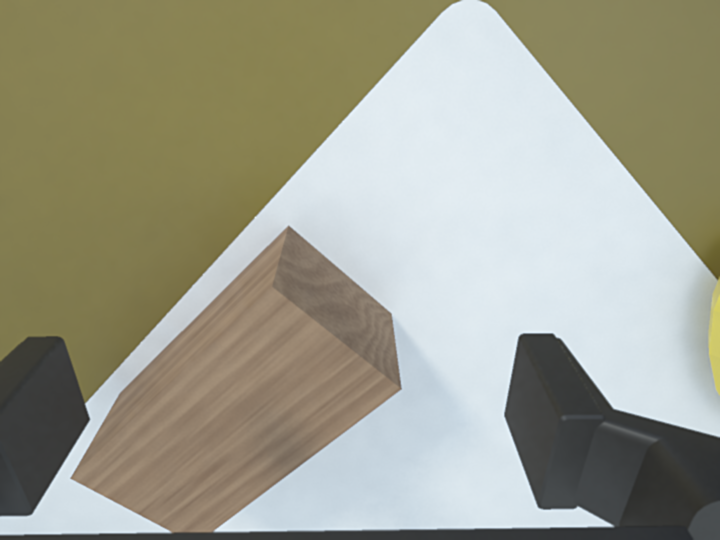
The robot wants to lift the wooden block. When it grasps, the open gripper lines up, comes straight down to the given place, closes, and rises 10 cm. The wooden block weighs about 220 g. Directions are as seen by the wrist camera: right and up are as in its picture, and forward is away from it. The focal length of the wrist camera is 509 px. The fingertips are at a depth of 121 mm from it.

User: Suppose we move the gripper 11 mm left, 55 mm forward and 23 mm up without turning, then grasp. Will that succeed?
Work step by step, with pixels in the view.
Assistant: Open fingertips: (134, 279) and (430, 278)
Their height above the table: 36 mm
Way in: clear.
The fingers overlap it by 14 mm from their tips.
They meet a corner or a slope.
That's too steep for friction to hold.
Answer: No.

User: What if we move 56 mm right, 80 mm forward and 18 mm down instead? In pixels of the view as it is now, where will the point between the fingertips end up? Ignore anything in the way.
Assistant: (464, 381)

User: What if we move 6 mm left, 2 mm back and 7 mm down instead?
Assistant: (268, 410)

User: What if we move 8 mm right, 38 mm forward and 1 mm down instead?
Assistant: (336, 355)

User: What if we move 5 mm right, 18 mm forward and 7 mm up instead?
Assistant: (321, 337)

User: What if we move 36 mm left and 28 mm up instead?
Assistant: (144, 259)

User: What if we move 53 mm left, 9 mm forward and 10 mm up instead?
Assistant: (93, 332)
